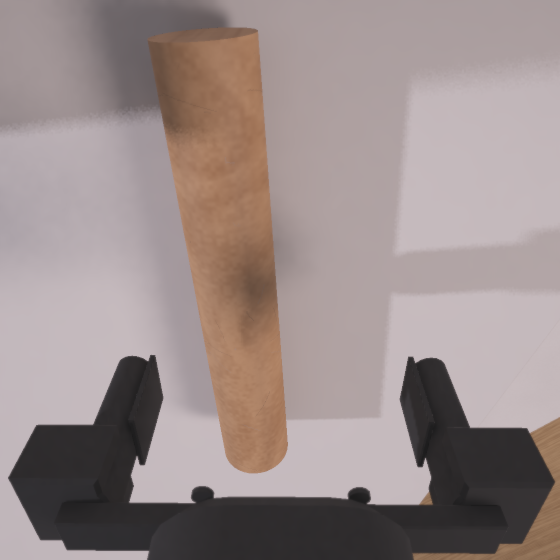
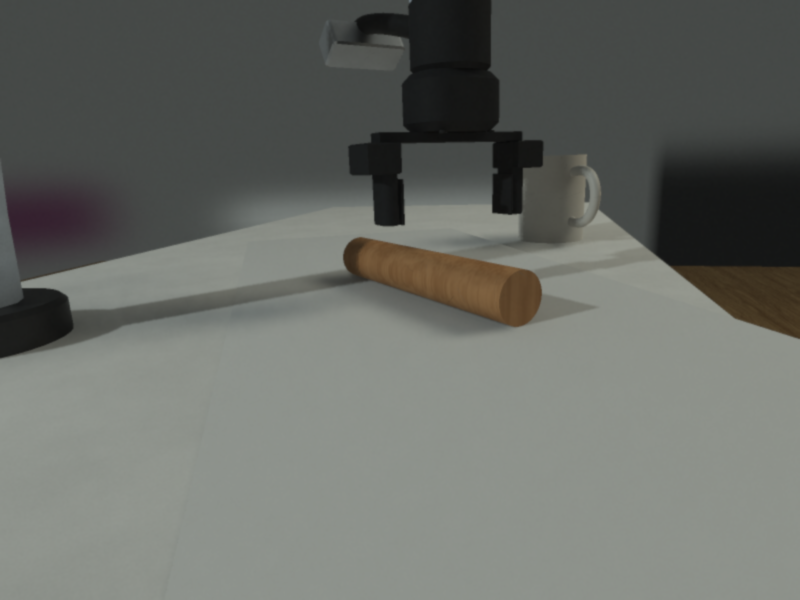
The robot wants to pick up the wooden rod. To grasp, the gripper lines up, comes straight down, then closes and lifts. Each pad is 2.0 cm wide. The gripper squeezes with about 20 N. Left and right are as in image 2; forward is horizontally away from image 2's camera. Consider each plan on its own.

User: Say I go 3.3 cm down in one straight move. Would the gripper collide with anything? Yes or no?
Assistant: No

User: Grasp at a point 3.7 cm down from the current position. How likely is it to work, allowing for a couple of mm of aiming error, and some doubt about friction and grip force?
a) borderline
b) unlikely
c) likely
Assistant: c

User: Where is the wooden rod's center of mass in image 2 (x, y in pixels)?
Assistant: [423, 273]

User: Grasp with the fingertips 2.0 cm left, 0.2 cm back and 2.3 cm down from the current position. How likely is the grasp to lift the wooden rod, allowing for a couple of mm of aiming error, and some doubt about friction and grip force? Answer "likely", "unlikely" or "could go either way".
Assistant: unlikely

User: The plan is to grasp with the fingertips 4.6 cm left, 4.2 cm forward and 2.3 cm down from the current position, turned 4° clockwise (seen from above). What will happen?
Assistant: It slips out of the fingers as they lift.

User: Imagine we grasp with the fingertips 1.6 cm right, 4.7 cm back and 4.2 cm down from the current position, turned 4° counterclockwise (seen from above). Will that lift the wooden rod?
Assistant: Yes

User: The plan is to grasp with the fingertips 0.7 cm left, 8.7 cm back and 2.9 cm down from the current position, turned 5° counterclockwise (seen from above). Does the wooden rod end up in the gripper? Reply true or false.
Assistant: false

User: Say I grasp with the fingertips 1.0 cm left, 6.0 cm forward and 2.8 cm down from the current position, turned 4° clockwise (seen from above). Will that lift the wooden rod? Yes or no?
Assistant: No

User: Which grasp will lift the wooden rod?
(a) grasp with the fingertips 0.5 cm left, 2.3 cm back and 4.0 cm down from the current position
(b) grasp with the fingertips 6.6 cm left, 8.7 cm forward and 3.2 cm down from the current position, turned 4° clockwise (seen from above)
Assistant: (a)

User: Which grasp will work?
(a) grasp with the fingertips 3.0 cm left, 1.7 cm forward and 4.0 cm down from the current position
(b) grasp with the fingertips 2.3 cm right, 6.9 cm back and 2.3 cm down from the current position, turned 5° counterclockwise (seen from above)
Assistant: (a)

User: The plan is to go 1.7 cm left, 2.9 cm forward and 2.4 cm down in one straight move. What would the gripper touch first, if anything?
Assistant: Nothing

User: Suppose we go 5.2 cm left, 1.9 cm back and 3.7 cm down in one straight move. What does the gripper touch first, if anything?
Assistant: The wooden rod

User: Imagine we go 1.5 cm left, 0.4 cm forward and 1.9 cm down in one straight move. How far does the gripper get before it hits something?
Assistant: All the way
